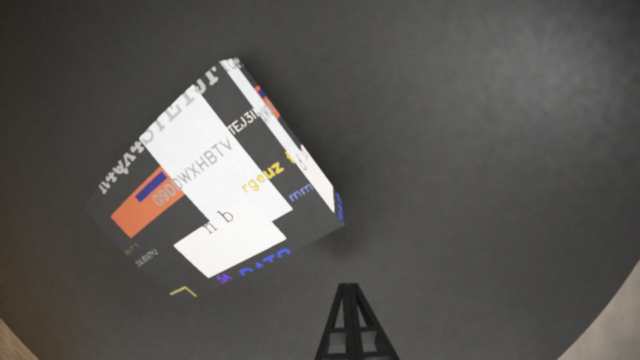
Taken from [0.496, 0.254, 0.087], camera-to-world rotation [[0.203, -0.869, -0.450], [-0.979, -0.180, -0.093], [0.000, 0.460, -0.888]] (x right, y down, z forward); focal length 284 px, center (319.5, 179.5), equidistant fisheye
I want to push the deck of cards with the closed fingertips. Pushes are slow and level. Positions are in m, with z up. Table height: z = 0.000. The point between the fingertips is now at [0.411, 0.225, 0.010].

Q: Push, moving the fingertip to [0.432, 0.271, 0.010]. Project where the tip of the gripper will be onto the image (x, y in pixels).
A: [233, 228]

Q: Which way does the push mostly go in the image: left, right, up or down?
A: left

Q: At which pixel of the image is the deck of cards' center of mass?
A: [196, 204]

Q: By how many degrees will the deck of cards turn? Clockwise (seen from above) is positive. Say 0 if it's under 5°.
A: 0
